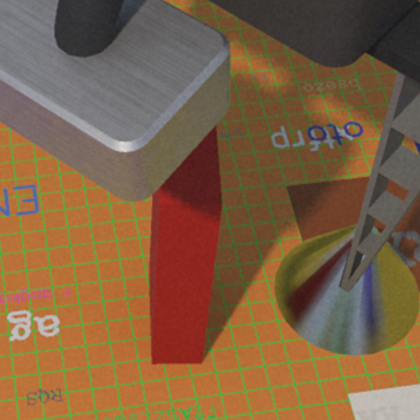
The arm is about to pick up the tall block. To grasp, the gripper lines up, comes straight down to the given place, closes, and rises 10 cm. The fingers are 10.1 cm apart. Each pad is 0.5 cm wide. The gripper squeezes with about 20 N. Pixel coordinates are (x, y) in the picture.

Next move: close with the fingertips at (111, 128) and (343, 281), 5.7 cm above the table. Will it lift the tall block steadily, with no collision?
No
